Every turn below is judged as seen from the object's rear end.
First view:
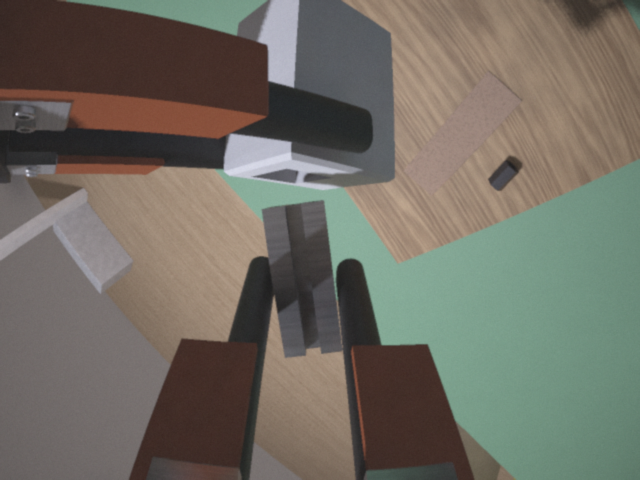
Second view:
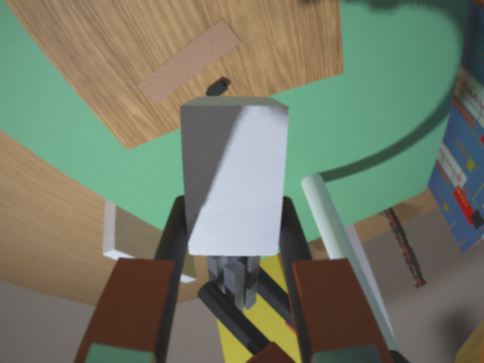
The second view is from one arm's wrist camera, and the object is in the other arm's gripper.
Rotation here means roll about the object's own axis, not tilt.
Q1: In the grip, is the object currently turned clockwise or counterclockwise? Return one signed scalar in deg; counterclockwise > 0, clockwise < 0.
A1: 1
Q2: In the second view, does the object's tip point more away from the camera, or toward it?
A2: Toward
